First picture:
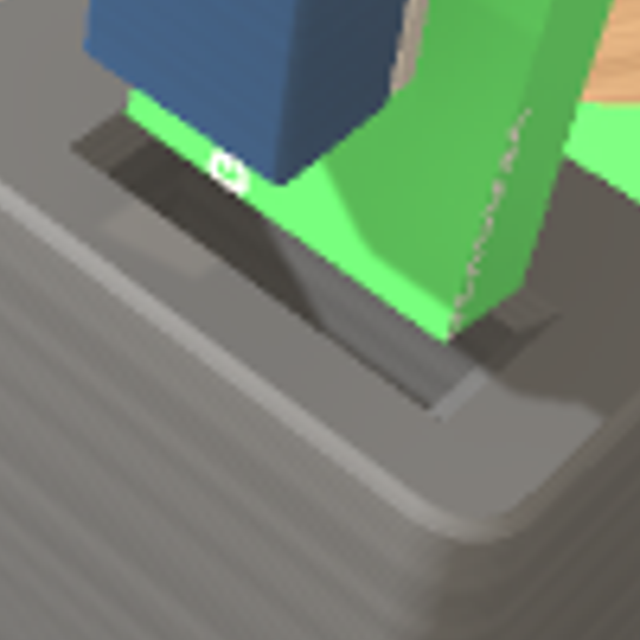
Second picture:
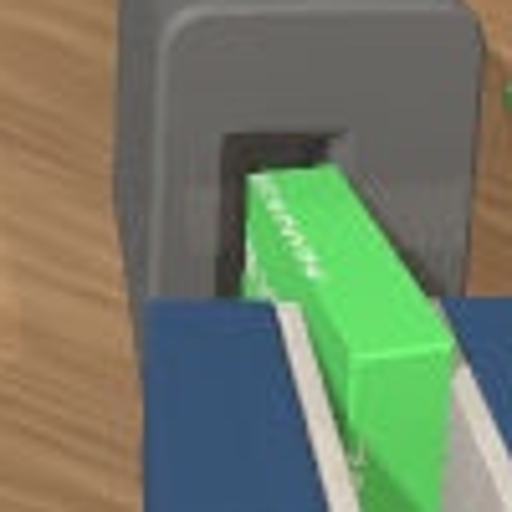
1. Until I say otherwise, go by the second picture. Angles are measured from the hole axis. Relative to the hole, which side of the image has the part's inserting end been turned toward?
Left
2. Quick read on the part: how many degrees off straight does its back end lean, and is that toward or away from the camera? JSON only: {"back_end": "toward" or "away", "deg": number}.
{"back_end": "away", "deg": 3}
